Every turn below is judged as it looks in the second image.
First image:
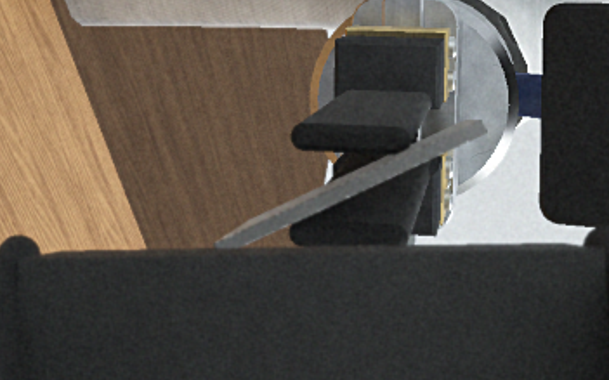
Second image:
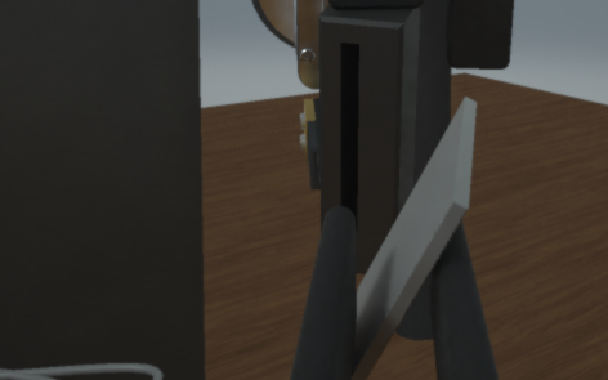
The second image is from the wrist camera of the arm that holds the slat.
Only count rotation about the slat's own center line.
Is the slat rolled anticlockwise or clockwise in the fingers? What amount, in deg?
clockwise, 26°
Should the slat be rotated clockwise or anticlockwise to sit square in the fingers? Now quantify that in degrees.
anticlockwise, 26°
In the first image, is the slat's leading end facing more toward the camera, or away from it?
toward
